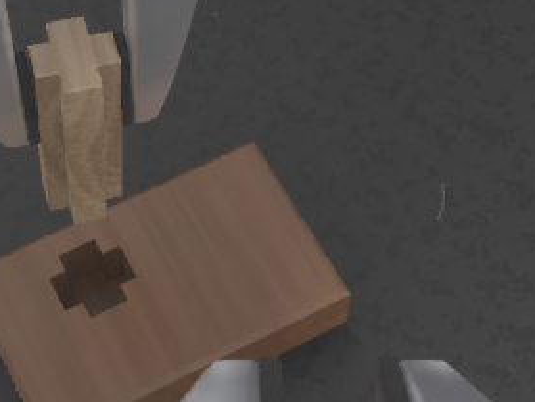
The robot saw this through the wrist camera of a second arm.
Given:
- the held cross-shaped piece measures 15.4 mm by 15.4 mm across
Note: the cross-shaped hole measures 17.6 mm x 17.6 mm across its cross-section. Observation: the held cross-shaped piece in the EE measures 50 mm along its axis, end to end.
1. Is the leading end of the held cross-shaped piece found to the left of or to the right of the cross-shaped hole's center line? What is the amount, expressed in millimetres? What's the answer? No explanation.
right, 2.4 mm
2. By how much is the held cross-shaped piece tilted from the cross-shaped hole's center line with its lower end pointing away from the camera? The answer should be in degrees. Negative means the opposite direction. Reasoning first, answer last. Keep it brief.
Lower end at (82, 190)
50 mm back along its center line: (74, 54)
If it were straight, that would be at (48, 48)
The difference has a component of 10.4 px nearer to the camera
At about 4.56 px/mm, that's 10.4 / 4.56 = 2.3 mm
Its top leans asin(2.3 / 50) = 3° that way, so its lower end points further from the camera
Final answer: 3
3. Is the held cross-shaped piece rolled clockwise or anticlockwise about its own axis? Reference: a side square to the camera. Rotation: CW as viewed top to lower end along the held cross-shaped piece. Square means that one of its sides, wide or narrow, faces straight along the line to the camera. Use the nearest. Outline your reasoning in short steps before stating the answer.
Across its lower end, its midline runs from (46, 197) to (118, 183)
Square to the camera, that would run from (45, 192) to (118, 188)
So it's rolled about 9° anticlockwise
Final answer: anticlockwise
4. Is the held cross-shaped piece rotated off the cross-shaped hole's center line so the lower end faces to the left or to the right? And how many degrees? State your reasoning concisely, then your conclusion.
Lower end at (82, 190)
50 mm back along its center line: (74, 54)
If it were straight, that would be at (48, 48)
The difference has a component of 23.0 px to the right
At about 5.66 px/mm, that's 23.0 / 5.66 = 4.1 mm
Its top leans asin(4.1 / 50) = 5° that way, so its lower end points to the left
Final answer: left, 5°
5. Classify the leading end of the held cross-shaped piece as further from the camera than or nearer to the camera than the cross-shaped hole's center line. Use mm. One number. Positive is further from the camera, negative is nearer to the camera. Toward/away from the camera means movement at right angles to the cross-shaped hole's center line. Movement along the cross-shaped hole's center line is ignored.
8.8
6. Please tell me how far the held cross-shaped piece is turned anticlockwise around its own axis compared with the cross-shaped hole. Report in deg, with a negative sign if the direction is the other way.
-13
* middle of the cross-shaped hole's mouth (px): (92, 277)
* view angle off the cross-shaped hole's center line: 27°
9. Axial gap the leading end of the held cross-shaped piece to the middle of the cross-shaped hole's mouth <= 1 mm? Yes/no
no
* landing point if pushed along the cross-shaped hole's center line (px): (94, 242)
